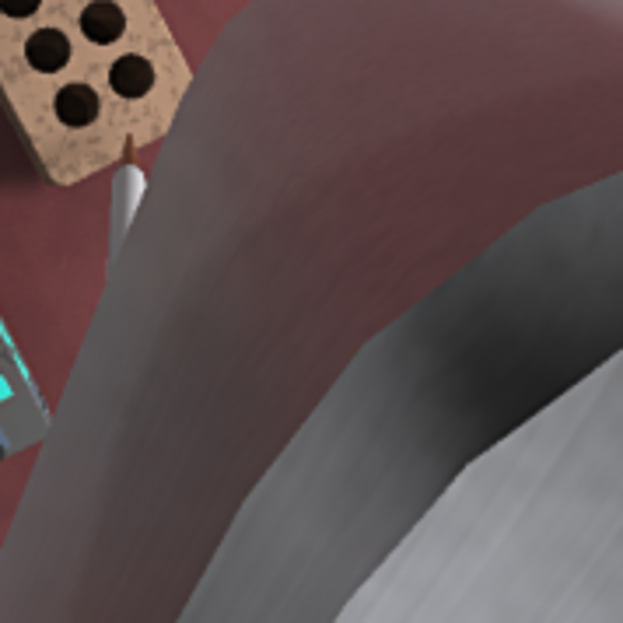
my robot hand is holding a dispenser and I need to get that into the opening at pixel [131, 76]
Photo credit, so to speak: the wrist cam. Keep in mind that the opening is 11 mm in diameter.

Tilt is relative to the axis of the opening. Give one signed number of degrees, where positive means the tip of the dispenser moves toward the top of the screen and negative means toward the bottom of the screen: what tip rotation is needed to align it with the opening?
-20
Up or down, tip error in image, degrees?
Up 20°
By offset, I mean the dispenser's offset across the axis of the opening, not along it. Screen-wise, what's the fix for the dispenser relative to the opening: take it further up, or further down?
Take it further up on the screen.
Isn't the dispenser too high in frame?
No
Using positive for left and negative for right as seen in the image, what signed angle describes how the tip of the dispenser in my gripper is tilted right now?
-8°
